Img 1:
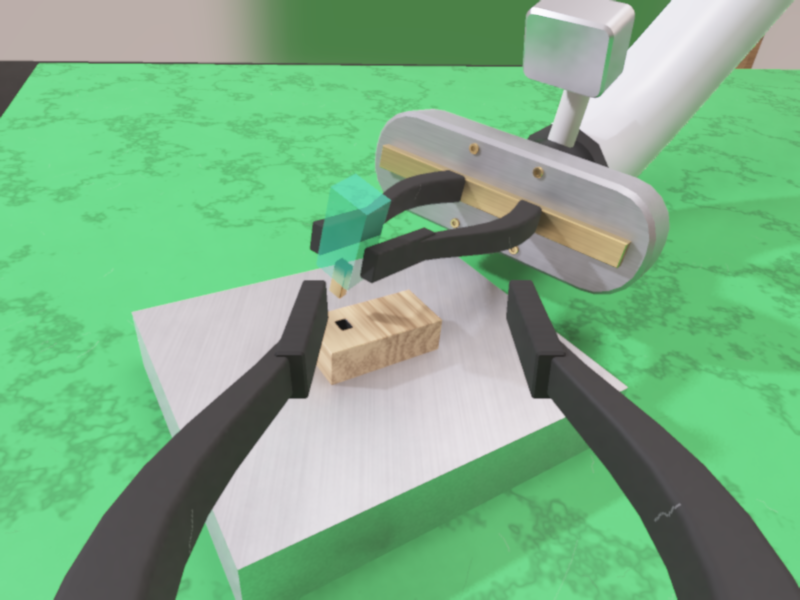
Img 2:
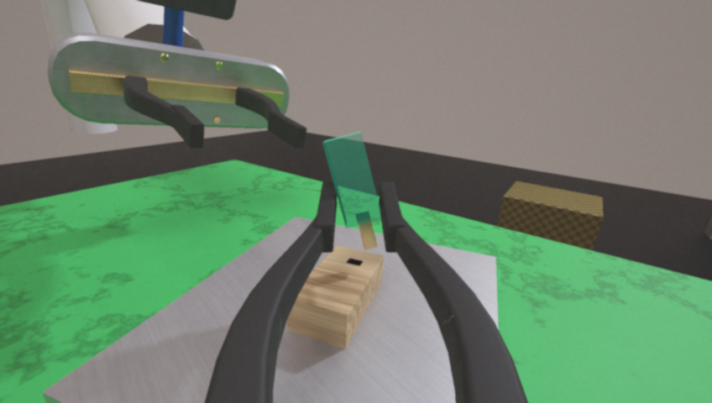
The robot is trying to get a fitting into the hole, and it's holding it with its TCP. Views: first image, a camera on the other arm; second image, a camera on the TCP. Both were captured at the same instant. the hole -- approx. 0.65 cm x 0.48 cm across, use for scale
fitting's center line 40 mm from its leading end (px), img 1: (356, 211)
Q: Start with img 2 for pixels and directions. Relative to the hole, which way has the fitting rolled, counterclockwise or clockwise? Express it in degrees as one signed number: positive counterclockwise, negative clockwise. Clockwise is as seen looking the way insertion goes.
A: 20.8
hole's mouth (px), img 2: (354, 261)
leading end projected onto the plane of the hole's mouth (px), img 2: (369, 266)
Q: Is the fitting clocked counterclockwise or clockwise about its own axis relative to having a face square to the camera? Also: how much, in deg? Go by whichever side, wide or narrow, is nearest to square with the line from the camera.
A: Hard to tell from this view: probably between 24.0° clockwise and 11.0° counterclockwise. A closer look or another angle would help.
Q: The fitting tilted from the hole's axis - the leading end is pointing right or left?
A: right
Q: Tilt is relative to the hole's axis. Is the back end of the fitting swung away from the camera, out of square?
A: Yes
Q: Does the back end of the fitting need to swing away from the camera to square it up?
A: No
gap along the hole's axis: 9.6 mm
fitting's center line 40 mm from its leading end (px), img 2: (347, 155)
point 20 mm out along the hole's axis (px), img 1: (344, 278)
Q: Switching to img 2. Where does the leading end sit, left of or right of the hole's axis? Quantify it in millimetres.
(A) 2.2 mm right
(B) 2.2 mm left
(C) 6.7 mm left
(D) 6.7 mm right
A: D
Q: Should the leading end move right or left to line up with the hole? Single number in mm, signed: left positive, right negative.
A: 6.7
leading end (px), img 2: (371, 246)
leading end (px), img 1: (337, 292)
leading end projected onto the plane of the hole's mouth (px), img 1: (337, 313)
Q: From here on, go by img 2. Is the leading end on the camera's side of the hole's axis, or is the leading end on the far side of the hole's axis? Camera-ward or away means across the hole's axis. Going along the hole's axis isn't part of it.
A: camera's side
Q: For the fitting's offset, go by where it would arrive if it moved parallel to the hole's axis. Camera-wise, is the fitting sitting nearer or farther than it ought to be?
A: nearer
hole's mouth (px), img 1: (343, 324)
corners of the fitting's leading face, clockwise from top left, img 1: (328, 290), (335, 285), (346, 294), (339, 299)
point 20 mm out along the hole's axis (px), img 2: (357, 220)
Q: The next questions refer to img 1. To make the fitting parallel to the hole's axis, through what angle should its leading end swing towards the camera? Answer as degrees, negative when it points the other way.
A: 16.7
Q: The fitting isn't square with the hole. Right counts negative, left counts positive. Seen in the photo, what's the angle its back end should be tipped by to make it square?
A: 8.3°
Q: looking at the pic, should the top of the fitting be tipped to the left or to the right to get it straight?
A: left
